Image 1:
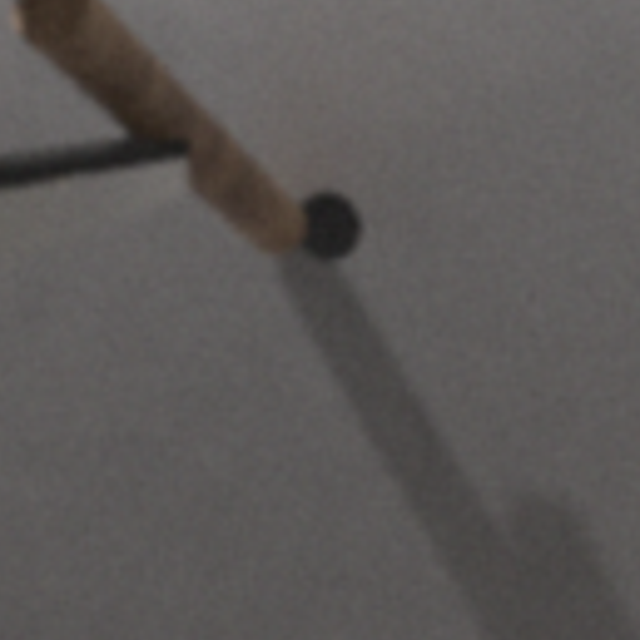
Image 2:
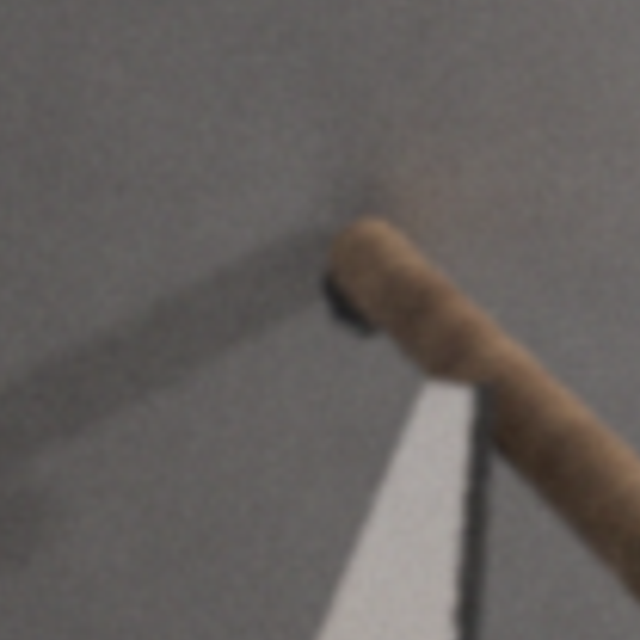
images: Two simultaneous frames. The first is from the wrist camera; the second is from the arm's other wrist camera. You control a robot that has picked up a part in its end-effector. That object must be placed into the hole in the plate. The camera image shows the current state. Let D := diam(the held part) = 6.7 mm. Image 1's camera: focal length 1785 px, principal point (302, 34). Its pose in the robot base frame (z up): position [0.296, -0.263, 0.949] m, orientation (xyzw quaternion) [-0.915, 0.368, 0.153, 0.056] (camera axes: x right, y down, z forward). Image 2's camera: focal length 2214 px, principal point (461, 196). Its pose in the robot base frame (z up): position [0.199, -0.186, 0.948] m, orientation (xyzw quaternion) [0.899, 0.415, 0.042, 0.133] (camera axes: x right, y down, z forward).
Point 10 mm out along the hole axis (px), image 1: (297, 237)
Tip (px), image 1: (276, 226)
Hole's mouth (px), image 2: (363, 295)
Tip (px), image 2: (364, 256)
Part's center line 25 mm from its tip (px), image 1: (199, 151)
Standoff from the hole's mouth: 3 mm
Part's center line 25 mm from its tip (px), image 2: (469, 360)

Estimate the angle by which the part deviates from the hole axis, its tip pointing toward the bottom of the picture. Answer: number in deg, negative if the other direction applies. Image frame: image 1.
21

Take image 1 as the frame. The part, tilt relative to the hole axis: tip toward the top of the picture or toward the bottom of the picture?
Down
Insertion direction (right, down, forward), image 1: [0.32, -0.01, 0.95]
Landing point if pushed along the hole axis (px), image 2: (367, 244)

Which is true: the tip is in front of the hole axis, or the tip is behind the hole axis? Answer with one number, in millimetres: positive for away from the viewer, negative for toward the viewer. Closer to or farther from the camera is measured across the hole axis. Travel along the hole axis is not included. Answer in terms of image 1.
4
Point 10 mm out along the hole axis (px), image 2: (353, 333)

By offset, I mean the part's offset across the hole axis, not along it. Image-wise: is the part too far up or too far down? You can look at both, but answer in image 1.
Too far up

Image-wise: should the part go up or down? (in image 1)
Down
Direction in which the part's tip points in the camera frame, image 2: [-0.36, -0.29, 0.89]
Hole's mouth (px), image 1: (327, 226)

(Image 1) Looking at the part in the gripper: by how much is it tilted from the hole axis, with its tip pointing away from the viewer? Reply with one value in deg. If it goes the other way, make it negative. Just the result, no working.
9

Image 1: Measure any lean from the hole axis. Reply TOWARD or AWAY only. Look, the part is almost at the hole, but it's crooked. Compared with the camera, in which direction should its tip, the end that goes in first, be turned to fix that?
TOWARD
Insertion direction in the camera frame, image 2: [0.04, -0.27, 0.96]
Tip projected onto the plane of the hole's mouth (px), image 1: (286, 223)
